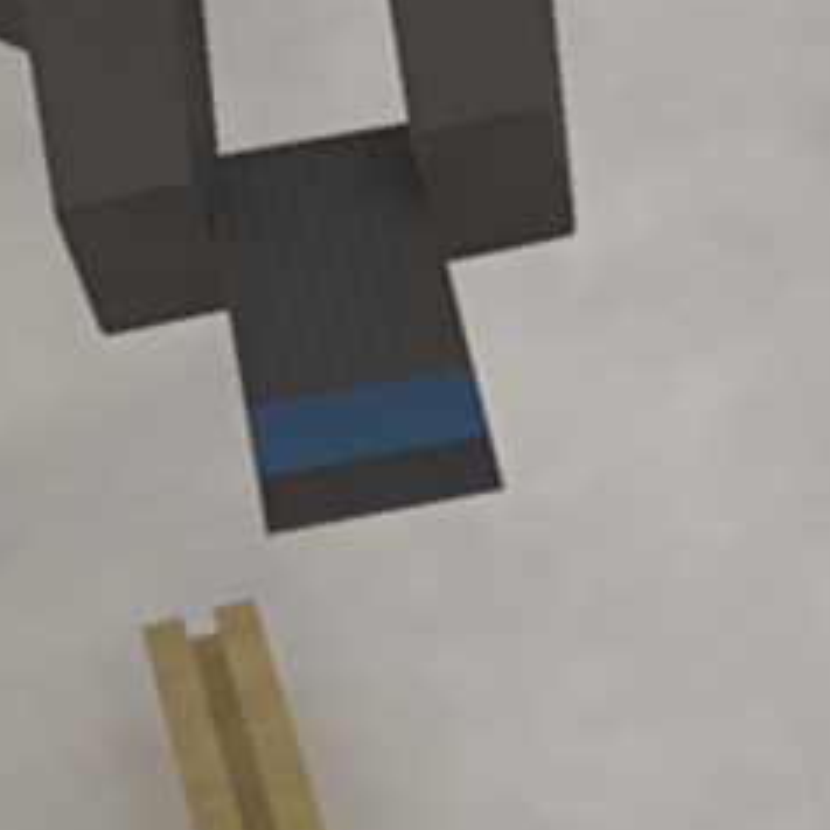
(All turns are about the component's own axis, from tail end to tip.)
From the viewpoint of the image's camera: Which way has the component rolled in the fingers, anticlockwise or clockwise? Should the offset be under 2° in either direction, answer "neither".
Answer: Clockwise
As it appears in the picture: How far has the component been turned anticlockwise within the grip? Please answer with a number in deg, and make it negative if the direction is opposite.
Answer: -5
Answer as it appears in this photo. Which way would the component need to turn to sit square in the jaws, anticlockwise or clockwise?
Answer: Anticlockwise
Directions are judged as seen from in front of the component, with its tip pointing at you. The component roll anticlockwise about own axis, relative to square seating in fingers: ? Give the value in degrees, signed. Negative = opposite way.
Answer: -5
